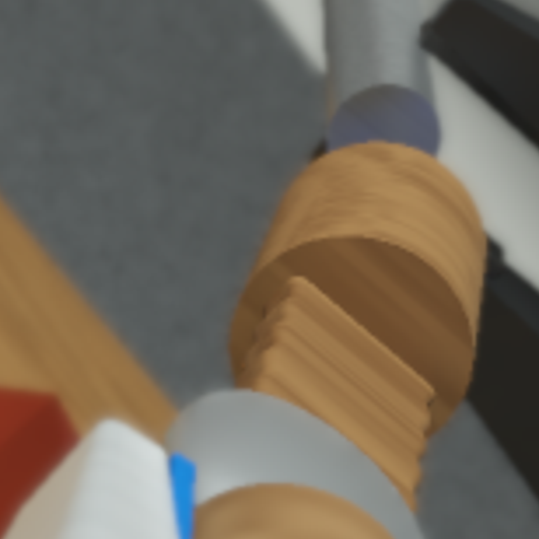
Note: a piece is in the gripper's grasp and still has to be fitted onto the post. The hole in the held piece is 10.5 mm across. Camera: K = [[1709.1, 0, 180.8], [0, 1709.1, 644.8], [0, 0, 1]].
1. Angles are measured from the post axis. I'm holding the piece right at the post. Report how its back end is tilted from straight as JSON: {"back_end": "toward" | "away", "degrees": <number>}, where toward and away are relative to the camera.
{"back_end": "toward", "degrees": 8}
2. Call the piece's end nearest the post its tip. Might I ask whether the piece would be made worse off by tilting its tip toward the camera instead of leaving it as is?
No
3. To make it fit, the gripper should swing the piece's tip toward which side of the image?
Left
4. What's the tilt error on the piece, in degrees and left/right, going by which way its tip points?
7° right
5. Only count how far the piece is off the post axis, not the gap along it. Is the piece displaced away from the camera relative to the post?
No
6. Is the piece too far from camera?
No
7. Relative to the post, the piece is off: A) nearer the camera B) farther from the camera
A
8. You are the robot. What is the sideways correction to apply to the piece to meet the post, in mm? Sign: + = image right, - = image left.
+1 mm
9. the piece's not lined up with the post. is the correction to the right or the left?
to the right
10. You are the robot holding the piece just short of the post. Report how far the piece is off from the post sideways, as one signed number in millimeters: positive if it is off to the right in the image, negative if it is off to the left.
-1 mm
